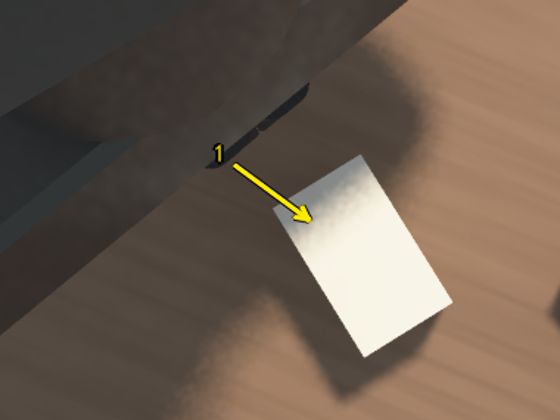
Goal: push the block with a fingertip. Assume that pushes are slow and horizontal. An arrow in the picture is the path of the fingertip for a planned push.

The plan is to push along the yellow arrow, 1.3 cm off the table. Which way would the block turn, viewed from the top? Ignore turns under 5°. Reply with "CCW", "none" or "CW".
none
